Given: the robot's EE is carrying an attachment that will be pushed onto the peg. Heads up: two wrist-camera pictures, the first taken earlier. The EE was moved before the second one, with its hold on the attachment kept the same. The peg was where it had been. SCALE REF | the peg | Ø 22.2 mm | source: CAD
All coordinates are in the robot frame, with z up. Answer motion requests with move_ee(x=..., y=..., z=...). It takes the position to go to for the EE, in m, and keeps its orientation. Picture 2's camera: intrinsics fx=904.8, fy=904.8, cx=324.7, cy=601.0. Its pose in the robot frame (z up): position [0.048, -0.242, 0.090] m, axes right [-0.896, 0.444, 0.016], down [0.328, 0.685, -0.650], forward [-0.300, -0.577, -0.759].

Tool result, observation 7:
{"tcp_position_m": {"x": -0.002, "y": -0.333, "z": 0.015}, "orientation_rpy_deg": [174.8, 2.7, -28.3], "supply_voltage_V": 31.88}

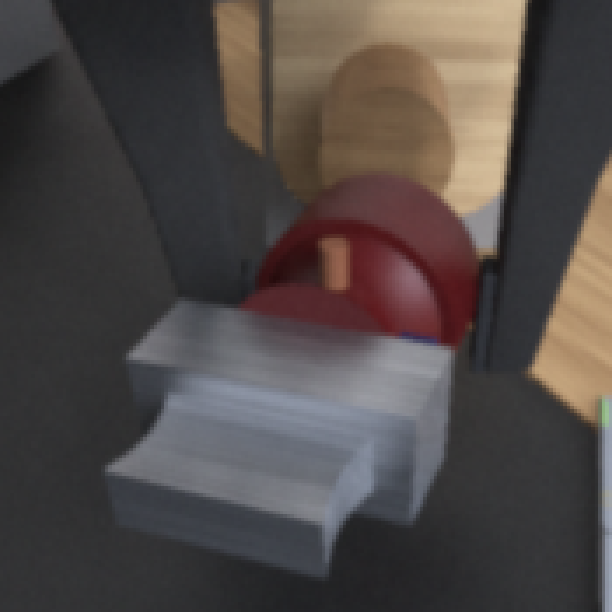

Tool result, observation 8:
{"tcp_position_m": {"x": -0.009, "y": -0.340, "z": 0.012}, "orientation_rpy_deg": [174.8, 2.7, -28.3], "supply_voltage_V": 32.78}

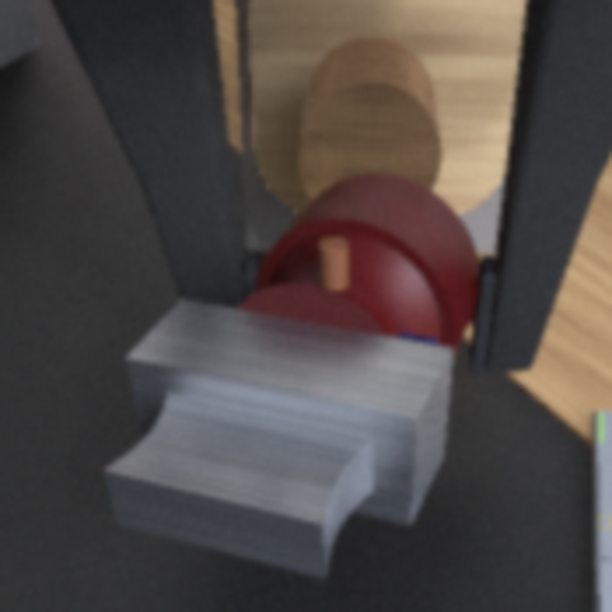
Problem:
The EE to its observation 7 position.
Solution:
move_ee(x=-0.002, y=-0.333, z=0.015)
